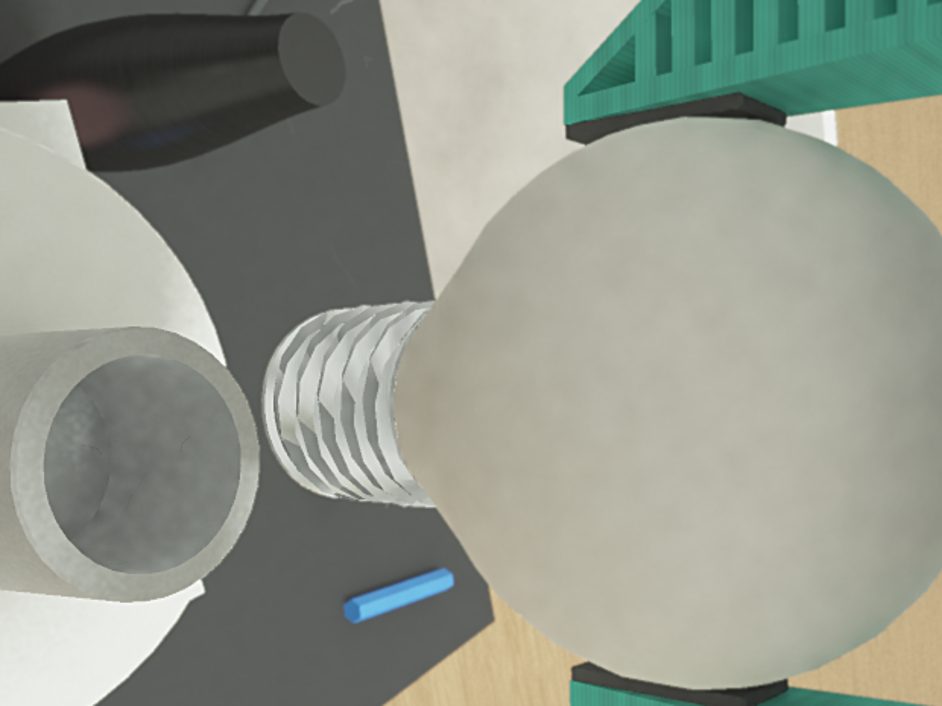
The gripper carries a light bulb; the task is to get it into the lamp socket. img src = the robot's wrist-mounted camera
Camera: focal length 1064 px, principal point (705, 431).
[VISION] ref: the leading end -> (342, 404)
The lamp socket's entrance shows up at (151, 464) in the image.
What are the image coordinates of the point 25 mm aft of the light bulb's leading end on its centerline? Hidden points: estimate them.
(474, 404)
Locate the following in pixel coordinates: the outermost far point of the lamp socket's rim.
(241, 461)
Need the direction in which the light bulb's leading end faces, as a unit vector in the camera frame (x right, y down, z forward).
[-0.83, -0.02, 0.56]
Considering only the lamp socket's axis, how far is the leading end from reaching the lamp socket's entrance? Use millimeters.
12.4 mm
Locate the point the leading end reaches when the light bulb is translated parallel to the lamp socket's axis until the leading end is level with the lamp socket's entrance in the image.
(274, 405)
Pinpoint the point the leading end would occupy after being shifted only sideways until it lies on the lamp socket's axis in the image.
(223, 465)
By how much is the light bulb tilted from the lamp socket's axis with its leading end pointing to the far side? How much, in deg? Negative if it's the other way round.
9
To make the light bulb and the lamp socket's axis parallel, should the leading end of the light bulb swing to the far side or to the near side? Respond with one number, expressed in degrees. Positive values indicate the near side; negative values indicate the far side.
9
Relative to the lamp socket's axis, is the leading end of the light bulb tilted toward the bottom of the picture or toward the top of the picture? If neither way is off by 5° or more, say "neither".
neither
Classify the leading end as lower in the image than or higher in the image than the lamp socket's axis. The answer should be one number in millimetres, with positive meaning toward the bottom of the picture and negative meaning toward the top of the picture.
-7.7
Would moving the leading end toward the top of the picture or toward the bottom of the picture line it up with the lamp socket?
down
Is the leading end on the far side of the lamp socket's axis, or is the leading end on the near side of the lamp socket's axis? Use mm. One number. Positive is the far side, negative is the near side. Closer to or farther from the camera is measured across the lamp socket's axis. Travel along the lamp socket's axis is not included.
19.2
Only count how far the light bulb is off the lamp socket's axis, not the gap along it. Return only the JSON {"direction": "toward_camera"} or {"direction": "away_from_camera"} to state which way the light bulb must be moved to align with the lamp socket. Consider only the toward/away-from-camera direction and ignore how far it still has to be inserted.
{"direction": "toward_camera"}
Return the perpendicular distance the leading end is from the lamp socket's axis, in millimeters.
20.7
